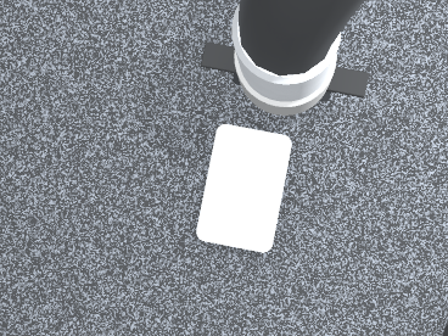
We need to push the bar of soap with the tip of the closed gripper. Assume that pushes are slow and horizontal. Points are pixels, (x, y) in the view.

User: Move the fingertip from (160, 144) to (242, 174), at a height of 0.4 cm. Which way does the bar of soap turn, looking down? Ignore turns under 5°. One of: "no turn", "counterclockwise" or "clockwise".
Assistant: clockwise
